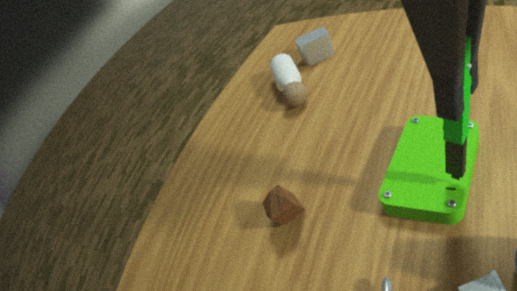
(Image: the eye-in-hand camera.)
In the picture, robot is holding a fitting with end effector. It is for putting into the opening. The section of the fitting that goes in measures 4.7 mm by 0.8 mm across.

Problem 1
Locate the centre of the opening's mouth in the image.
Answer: (450, 188)
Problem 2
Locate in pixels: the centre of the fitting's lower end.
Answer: (455, 178)
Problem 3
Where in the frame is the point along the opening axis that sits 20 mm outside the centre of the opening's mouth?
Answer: (447, 163)
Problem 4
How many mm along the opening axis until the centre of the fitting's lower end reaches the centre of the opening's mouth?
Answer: 2.9 mm
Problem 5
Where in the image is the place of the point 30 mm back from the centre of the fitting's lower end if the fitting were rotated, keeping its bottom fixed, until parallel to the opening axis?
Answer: (451, 137)
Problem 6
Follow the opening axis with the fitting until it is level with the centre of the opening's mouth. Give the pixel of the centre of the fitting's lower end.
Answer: (455, 182)
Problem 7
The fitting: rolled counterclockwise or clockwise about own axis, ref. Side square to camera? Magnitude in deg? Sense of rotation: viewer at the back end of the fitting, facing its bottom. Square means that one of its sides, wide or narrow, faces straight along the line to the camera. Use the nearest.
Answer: Can't tell exactly from this view: probably between 45° clockwise and 14° clockwise. A closer look or another angle would help.
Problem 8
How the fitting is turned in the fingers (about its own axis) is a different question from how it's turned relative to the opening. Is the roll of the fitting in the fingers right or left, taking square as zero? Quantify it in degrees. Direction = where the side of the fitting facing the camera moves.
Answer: Can't tell exactly from this view: probably between 11° left and 21° right. A closer look or another angle would help.
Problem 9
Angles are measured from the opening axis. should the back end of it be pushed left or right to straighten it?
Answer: left
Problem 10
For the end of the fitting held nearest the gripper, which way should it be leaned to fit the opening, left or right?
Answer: left
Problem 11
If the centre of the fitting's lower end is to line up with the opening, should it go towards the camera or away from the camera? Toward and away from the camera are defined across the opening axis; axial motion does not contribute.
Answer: towards
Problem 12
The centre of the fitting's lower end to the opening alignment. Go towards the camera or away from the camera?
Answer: towards
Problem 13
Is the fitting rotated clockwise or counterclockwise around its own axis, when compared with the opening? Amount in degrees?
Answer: Hard to tell from this view: somewhere between 29° clockwise and 3° counterclockwise. A closer look or another angle would help.
